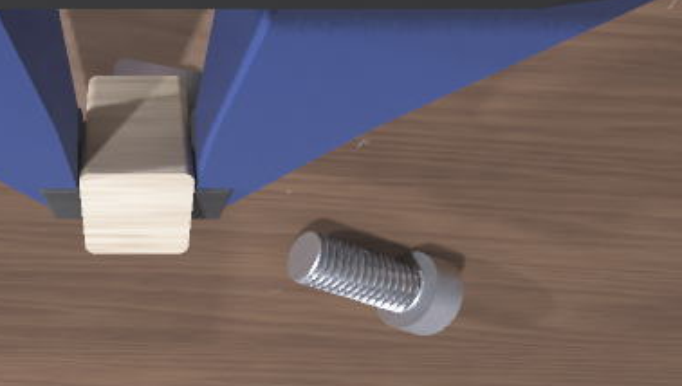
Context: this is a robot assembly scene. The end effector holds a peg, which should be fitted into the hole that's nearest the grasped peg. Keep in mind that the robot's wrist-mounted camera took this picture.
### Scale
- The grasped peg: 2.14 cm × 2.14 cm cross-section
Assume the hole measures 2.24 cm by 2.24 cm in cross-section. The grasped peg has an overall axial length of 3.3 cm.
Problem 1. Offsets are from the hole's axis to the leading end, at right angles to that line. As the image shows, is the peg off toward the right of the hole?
No
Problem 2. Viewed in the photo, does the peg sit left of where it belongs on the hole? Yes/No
Yes
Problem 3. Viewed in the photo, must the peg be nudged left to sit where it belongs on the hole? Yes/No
No
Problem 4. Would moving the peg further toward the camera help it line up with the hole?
No
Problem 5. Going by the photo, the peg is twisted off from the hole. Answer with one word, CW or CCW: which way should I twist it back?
CW
